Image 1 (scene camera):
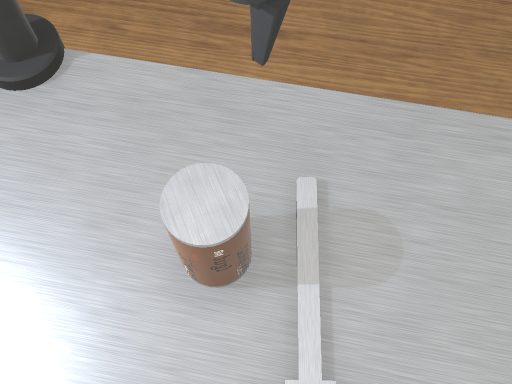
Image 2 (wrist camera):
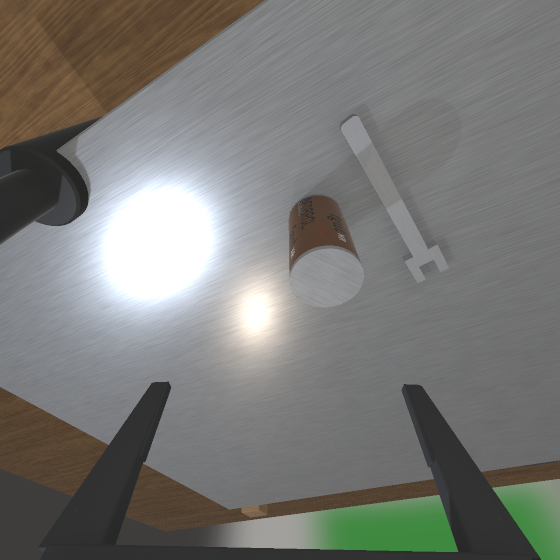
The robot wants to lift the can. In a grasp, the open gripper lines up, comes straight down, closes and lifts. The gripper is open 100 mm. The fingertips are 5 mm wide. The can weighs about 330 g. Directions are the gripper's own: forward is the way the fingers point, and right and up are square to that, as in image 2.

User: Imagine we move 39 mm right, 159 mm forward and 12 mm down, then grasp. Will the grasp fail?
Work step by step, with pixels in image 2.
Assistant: Open fingertips: (273, 233) and (386, 233)
Their height above the table: 99 mm
Way in: clear.
The fingers overlap it by 23 mm from their tips.
They meet a corner or a slope.
That's too steep for friction to hold.
Answer: Yes

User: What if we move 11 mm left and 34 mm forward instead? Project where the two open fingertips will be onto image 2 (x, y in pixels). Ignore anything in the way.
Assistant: (170, 326) and (360, 328)

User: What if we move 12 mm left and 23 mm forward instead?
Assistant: (160, 342) and (362, 344)

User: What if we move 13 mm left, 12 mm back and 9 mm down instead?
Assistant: (136, 421) and (374, 424)

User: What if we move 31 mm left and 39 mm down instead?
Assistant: (129, 427) and (322, 430)

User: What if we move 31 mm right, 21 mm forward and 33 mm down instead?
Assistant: (252, 384) and (433, 386)

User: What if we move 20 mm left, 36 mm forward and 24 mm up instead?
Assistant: (140, 288) and (347, 289)

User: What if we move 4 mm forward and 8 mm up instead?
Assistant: (169, 365) and (404, 367)

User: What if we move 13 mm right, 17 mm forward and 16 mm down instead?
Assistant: (212, 372) and (409, 374)
